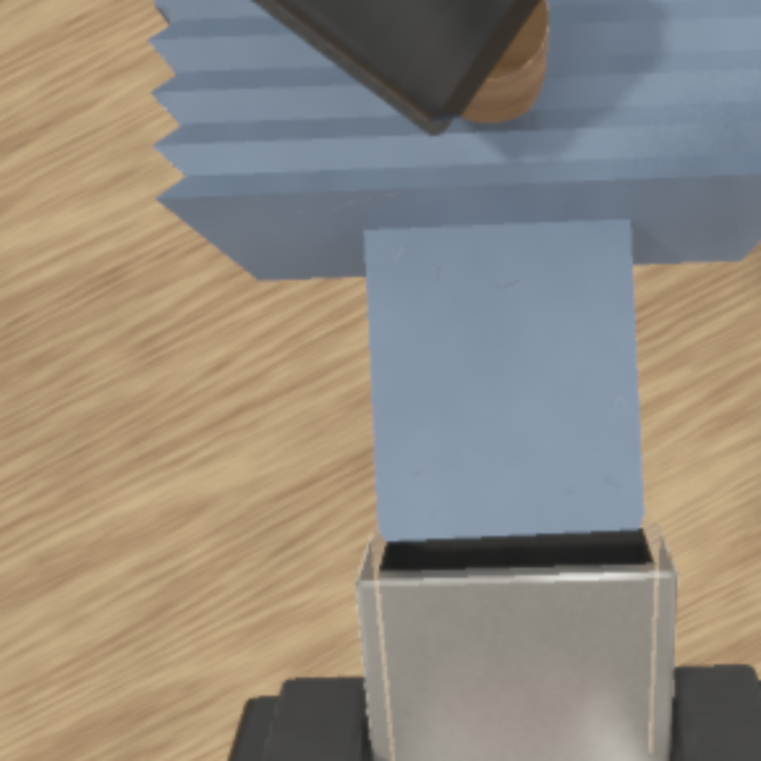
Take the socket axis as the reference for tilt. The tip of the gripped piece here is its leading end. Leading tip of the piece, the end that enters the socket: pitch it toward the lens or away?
Away

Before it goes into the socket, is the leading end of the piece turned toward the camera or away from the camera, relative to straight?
toward

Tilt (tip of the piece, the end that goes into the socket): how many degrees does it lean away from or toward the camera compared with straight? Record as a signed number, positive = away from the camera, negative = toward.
-22°
